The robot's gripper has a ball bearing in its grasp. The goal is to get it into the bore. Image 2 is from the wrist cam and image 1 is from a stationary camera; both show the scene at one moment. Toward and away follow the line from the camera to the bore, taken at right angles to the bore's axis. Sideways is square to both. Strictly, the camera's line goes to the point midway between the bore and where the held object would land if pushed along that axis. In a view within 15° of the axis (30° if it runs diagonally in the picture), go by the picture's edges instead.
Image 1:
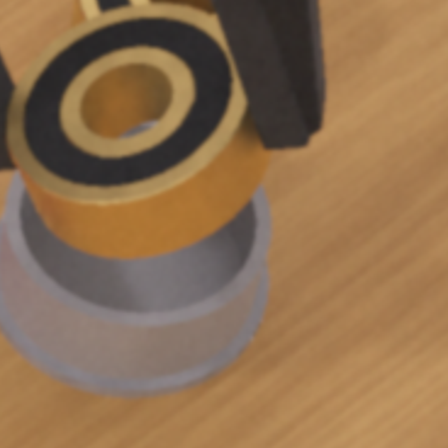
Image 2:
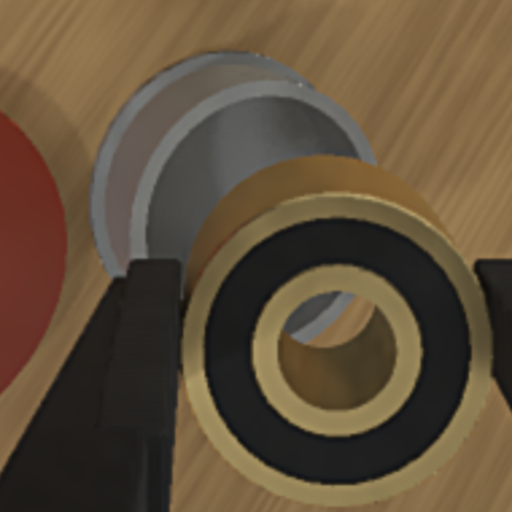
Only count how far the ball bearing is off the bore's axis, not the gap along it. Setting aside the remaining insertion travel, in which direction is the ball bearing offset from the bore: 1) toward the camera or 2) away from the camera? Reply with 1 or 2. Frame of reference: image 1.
1
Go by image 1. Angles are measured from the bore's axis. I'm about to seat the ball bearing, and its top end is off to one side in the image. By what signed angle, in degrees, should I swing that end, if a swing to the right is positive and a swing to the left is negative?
20.7°
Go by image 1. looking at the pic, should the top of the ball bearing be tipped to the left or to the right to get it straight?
right
